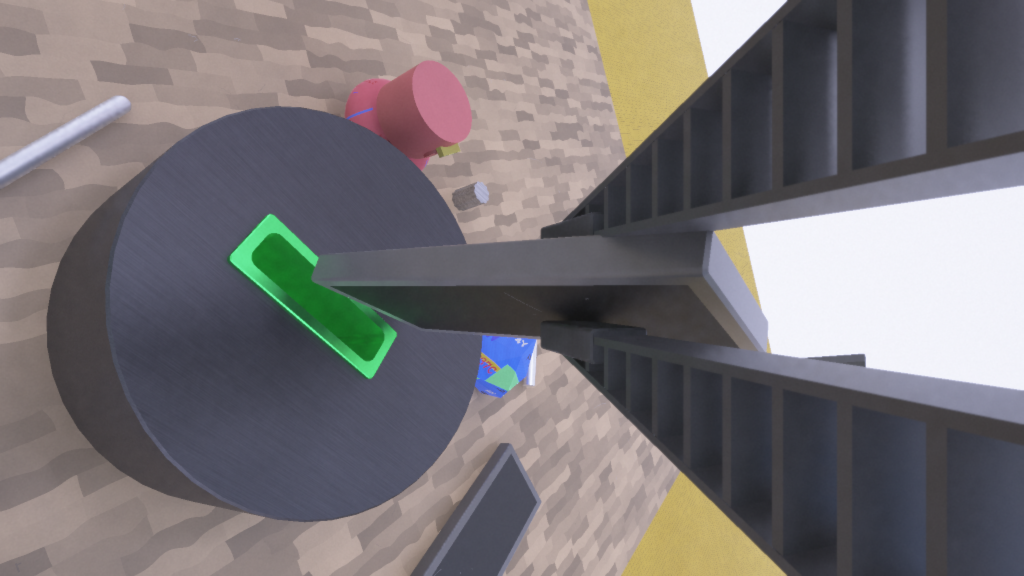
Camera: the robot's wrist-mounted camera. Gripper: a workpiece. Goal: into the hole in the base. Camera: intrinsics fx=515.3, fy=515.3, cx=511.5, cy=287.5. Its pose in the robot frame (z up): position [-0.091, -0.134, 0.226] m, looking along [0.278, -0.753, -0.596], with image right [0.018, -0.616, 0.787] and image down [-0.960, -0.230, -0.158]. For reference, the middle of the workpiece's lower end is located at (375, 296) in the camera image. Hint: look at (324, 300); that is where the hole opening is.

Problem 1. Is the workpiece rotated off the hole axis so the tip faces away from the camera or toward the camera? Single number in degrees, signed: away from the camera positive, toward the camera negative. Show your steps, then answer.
If it were straight, the workpiece would be seen about 39° from end-on
It's seen about 38° from end-on
Its tail end leans 39 - 38 = 1° toward the camera, so its tip points away from the camera
So: 1
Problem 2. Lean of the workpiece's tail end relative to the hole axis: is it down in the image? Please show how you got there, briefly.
Tip at (375, 296)
50 mm back along its center line: (473, 297)
If it were straight, that would be at (472, 273)
The difference has a component of 23.8 px down in the image
At about 3.08 px/mm, that's 23.8 / 3.08 = 7.7 mm
Its tail end leans asin(7.7 / 50) = 9° that way, so its tip points up in the image
So: Yes
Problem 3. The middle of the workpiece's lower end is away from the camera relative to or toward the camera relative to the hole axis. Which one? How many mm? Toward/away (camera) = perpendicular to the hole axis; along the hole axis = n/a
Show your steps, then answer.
Tip at (375, 296), hole at (324, 300)
Gap along the axis ≈ 11.6 mm
Pushed straight in, it lands at (357, 300)
Its miss has a component of 31.8 px away from the camera
Scale that way ≈ 2.23 px/mm
Offset = 31.8 / 2.23 = 14.3 mm
So: 14.3 mm away
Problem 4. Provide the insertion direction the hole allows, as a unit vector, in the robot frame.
[0.00, 0.00, -1.00]
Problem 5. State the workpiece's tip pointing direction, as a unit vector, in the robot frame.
[0.15, 0.03, -0.99]
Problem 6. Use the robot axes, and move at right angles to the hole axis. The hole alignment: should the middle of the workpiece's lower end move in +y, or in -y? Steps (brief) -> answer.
Move down in the image ≈ -2.8 mm, along [-0.91, -0.41, 0.00]
Move away from the camera ≈ -14.2 mm, along [0.41, -0.91, 0.00]
y: -2.8 × -0.41 + -14.2 × -0.91 = 14.1 mm
So: +y
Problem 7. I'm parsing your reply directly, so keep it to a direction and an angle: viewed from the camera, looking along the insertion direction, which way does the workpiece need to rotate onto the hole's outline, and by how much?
clockwise 20°
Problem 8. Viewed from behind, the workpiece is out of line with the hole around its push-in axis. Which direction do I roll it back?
Clockwise
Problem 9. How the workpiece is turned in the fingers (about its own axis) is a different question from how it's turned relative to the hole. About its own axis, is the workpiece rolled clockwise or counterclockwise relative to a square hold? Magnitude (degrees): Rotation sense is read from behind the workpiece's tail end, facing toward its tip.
22 deg clockwise
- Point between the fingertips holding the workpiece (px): (563, 287)
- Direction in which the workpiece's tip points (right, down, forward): [-0.79, 0.00, 0.61]
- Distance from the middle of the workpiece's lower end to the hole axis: 14.5 mm
